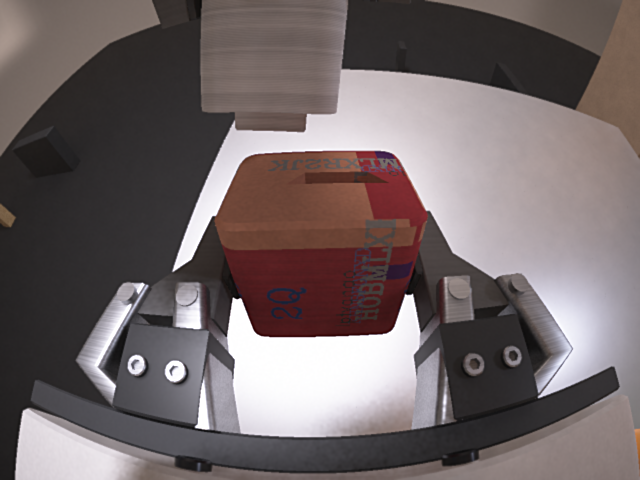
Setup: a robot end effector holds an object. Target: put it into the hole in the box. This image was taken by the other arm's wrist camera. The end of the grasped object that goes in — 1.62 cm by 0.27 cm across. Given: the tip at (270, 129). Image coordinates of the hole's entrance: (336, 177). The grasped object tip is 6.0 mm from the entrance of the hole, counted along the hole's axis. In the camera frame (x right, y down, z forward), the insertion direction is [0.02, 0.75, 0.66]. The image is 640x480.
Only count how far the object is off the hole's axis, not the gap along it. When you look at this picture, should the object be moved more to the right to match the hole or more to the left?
right
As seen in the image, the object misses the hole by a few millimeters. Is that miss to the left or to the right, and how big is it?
To the left, 13.5 mm
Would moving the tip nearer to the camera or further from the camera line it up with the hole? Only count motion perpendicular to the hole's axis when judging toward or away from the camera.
nearer
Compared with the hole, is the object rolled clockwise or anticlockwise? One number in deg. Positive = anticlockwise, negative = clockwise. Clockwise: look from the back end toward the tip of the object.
0
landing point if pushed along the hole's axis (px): (273, 153)
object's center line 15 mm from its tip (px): (272, 65)
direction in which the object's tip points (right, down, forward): [-0.08, 0.81, 0.58]
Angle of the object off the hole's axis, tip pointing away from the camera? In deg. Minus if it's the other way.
-5
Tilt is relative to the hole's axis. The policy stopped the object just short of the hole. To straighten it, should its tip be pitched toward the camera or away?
Its tip should be pitched away from the camera.
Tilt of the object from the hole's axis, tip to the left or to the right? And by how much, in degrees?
6° left
